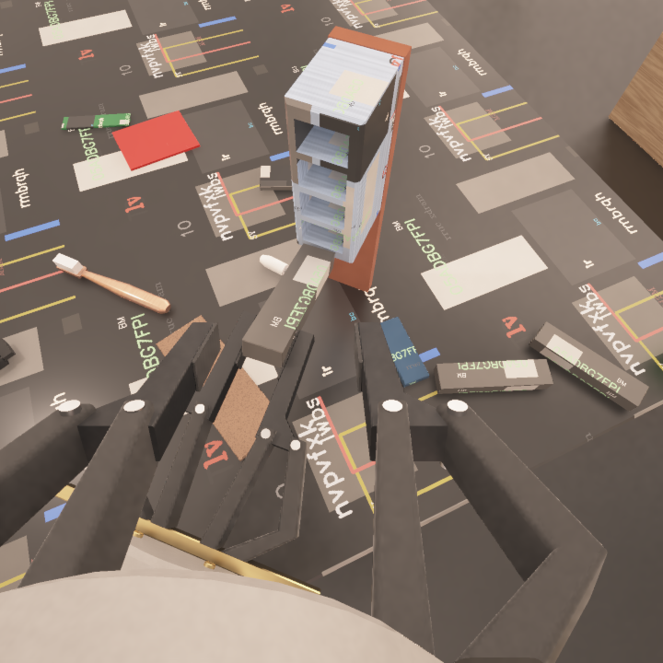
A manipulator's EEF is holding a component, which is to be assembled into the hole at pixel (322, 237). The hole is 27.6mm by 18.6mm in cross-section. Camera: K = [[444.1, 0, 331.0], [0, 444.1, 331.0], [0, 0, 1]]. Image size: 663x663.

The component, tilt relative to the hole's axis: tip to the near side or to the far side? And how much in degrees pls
18.6° to the far side
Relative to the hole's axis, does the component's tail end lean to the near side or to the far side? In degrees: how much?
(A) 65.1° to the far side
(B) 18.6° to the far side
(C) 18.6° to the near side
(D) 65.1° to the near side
C
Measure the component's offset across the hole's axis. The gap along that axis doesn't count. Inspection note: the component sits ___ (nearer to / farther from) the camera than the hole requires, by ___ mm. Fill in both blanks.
Farther from, 13.1 mm
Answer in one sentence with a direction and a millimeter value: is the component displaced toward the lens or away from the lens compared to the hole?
It is displaced 13.1 mm away from the lens.
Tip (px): [318, 255]
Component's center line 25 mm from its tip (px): [305, 278]
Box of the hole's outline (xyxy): [301, 219, 343, 254]
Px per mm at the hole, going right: 1.7
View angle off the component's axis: 38.6°
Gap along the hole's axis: 4.3 mm
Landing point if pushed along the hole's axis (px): [321, 250]
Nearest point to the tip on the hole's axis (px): [319, 242]
